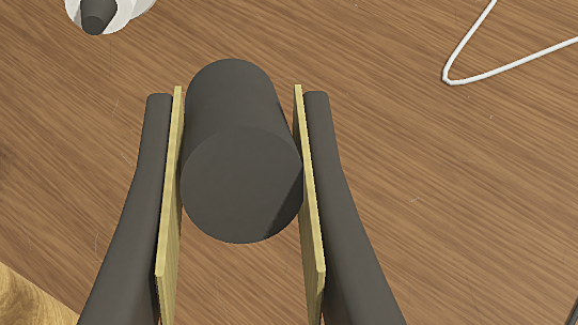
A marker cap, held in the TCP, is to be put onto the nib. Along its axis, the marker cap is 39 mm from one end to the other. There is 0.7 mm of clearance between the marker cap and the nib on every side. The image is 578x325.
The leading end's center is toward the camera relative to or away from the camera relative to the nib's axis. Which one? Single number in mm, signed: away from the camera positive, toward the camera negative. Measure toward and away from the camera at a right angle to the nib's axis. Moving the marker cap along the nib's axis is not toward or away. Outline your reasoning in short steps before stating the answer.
Leading end at (231, 102), nib at (93, 25)
Gap along the axis ≈ 3.2 mm
Pushed straight on, it lands at (231, 92)
Its miss has a component of 48.4 px away from the camera
Scale that way ≈ 4.42 px/mm
Offset = 48.4 / 4.42 = 11.0 mm
Final answer: 11.0

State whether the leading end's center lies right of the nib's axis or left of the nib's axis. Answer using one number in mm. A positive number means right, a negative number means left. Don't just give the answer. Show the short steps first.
Leading end at (231, 102), nib at (93, 25)
Gap along the axis ≈ 3.2 mm
Pushed straight on, it lands at (231, 92)
Its miss has a component of 145.1 px right
Scale that way ≈ 5.46 px/mm
Offset = 145.1 / 5.46 = 26.6 mm
Final answer: 26.6

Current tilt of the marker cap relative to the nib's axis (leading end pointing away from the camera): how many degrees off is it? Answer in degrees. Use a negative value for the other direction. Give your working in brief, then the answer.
Leading end at (231, 102)
30 mm back along its center line: (239, 162)
If it were straight, that would be at (231, 221)
The difference has a component of 51.2 px toward the camera
At about 4.77 px/mm, that's 51.2 / 4.77 = 10.7 mm
Its rear end leans asin(10.7 / 30) = 21° that way, so its leading end points away from the camera
Final answer: 21

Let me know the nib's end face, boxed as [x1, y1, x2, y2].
[81, 15, 104, 35]

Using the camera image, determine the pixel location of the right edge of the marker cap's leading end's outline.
(276, 108)

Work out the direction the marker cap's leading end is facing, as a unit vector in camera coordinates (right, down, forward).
[-0.10, -0.26, 0.96]

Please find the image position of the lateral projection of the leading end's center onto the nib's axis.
(90, 35)
